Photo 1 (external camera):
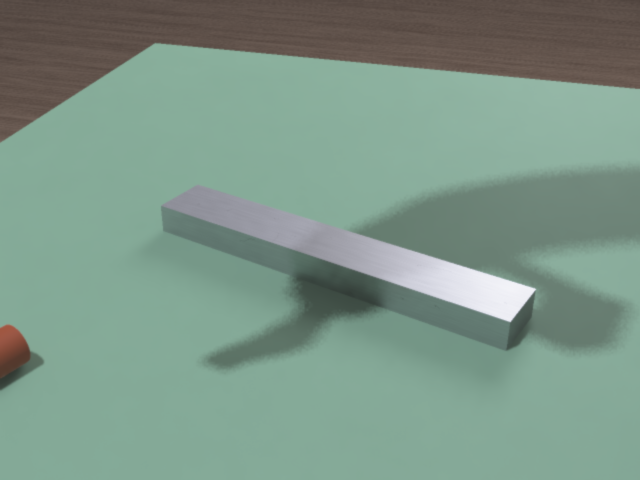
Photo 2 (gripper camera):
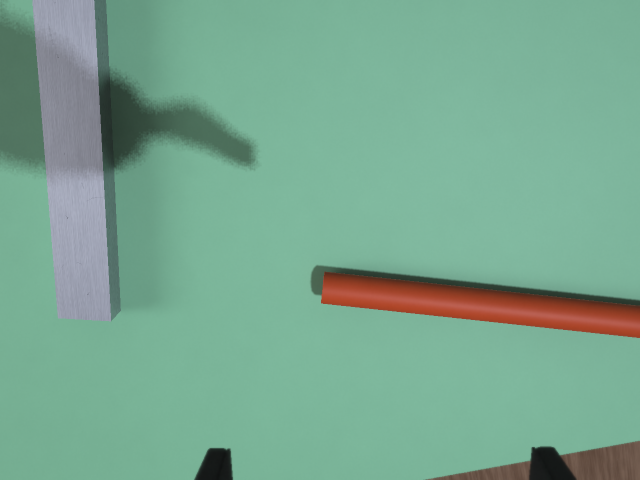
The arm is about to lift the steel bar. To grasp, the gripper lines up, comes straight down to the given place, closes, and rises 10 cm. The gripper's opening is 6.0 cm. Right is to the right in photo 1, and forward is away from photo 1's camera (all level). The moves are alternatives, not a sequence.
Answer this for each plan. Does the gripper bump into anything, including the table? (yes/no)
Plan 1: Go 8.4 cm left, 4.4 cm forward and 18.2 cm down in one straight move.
no
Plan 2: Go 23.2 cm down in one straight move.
yes
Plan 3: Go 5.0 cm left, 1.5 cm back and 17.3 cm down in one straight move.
no
